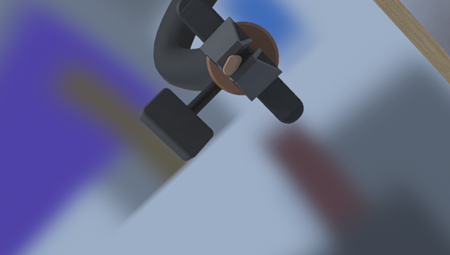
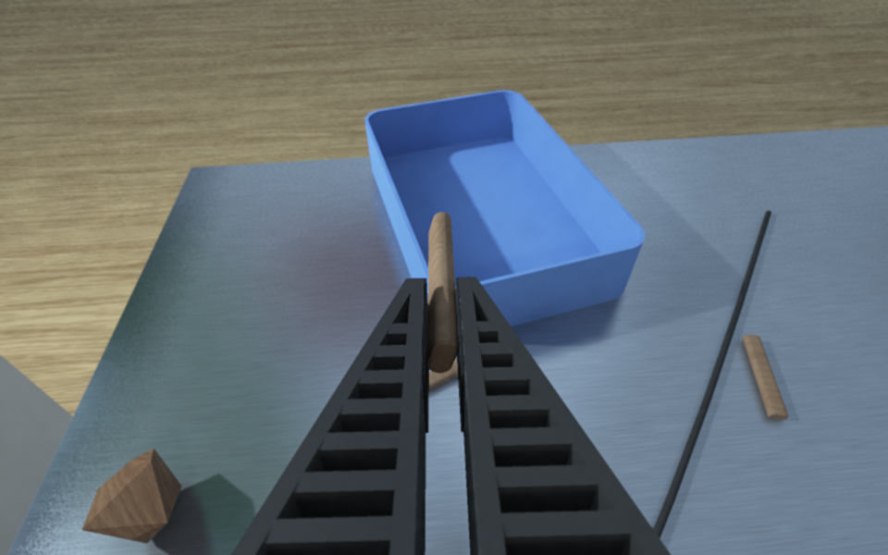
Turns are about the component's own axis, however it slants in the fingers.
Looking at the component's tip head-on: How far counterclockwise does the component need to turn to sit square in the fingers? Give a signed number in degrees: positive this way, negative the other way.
-17
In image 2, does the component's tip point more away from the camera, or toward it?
away
